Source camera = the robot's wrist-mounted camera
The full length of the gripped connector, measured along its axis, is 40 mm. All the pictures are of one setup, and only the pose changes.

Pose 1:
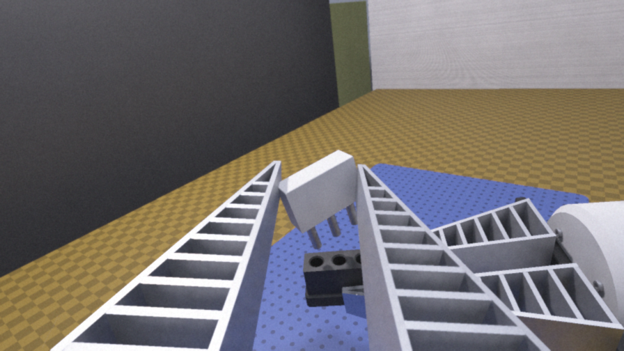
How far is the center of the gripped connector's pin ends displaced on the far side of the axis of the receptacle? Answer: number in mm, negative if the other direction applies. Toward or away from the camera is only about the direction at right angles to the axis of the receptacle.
6.9
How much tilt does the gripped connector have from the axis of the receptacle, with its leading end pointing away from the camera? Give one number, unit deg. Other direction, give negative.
-1
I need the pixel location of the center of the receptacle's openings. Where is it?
(339, 259)
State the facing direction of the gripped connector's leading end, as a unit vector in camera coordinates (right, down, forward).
[0.31, 0.84, 0.45]
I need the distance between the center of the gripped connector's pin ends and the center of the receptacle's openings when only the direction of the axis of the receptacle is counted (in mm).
11.4

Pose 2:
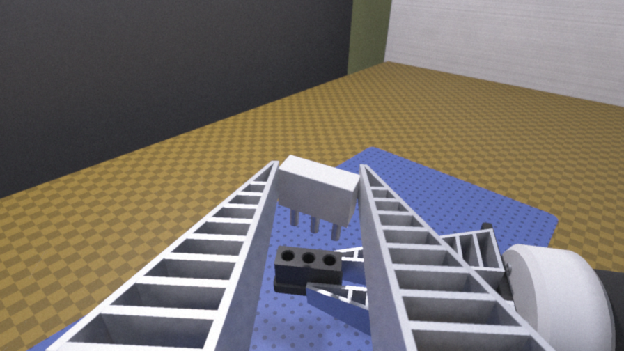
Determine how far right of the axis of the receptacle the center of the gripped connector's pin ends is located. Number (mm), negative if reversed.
2.9
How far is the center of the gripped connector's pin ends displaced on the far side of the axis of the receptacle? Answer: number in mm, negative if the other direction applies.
2.3
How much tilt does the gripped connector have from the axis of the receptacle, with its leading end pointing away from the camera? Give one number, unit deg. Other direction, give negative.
0
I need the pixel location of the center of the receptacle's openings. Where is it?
(308, 257)
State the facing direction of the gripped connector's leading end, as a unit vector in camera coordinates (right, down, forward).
[-0.05, 0.79, 0.61]
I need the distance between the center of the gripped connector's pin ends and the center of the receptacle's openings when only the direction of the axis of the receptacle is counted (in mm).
20.0

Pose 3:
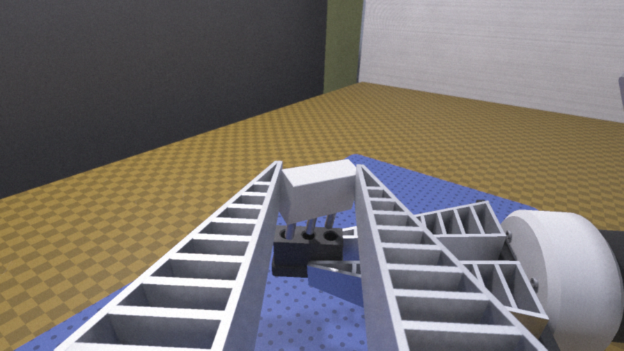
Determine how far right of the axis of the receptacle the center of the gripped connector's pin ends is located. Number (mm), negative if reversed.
0.4
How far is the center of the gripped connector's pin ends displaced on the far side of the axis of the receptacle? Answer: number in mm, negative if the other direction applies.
-2.0
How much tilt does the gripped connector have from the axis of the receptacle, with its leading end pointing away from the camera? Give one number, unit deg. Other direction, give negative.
4
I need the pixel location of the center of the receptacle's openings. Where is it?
(308, 234)
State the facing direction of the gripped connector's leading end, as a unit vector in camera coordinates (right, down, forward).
[-0.17, 0.80, 0.57]
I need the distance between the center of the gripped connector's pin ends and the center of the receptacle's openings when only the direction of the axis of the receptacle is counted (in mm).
4.3

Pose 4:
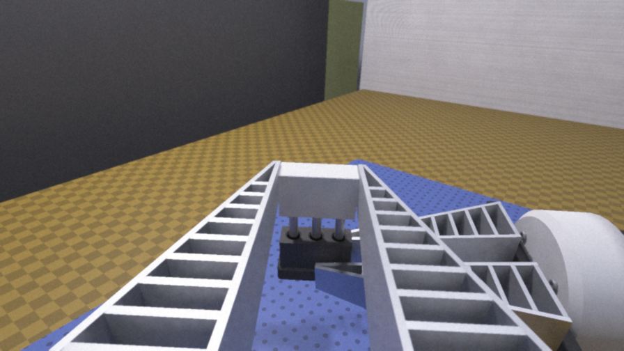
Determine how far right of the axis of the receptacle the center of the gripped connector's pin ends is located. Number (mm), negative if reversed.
0.0
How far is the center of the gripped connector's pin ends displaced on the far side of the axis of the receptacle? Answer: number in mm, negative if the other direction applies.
0.0
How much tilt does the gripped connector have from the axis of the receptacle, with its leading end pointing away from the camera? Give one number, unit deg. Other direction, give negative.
0
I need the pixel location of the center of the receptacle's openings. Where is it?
(316, 235)
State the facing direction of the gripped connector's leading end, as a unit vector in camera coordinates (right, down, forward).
[-0.03, 0.86, 0.51]
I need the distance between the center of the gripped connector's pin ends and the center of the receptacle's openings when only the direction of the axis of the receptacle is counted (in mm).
0.1

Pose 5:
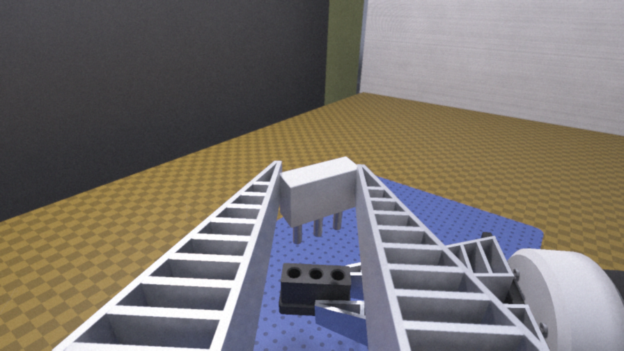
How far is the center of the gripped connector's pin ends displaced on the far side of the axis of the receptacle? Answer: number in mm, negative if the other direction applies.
7.3
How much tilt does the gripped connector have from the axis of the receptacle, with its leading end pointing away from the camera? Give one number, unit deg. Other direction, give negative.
1
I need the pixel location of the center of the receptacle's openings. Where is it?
(316, 273)
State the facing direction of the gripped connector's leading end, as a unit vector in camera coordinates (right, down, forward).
[-0.02, 0.84, 0.53]
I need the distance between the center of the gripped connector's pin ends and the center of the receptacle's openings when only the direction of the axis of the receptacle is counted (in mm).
22.0

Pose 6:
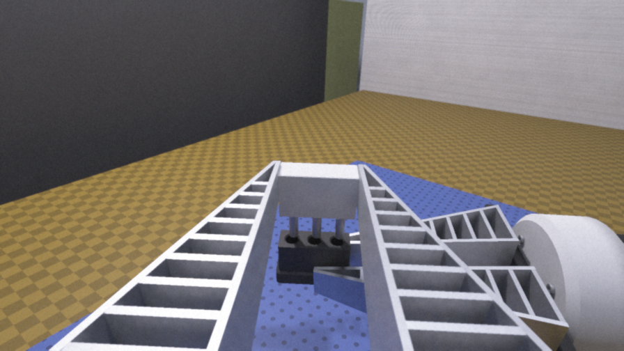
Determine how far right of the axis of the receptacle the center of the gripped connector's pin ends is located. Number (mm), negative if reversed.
0.8
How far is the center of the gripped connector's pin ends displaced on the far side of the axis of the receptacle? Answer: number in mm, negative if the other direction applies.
0.6
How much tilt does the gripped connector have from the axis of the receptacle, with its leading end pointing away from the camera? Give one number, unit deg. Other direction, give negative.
0
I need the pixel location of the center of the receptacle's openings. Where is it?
(314, 239)
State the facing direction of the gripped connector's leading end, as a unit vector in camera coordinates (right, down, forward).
[-0.02, 0.86, 0.51]
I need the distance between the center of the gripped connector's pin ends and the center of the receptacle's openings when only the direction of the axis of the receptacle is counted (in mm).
2.4

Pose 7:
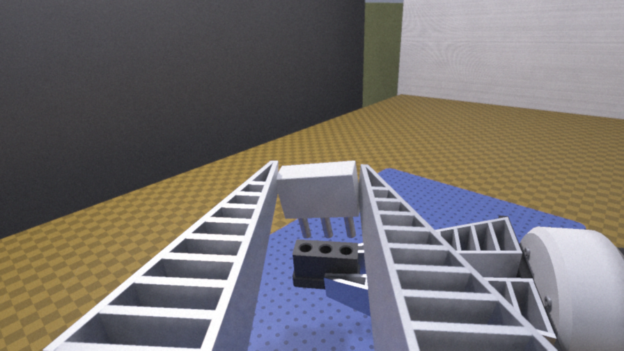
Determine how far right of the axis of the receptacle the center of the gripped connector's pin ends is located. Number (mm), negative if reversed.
2.1
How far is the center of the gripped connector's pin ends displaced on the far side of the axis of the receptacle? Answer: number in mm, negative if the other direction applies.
-12.6
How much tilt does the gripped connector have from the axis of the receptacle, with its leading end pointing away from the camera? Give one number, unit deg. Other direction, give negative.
-1
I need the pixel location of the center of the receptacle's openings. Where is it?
(325, 248)
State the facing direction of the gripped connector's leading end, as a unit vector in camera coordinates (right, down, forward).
[0.19, 0.86, 0.47]
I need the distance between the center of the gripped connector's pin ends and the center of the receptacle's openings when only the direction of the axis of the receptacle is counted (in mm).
20.4

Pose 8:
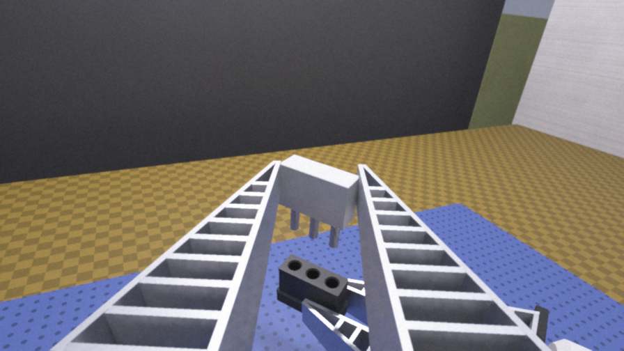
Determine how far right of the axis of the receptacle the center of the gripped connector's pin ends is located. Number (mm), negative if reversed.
-0.7
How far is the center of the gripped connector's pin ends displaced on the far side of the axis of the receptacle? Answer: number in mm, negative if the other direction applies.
2.6
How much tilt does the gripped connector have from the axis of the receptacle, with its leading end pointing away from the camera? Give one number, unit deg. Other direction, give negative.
-1
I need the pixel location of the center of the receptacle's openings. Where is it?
(312, 273)
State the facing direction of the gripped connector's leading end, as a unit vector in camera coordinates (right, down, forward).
[-0.07, 0.87, 0.48]
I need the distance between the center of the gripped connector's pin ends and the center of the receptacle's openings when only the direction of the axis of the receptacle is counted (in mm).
24.7
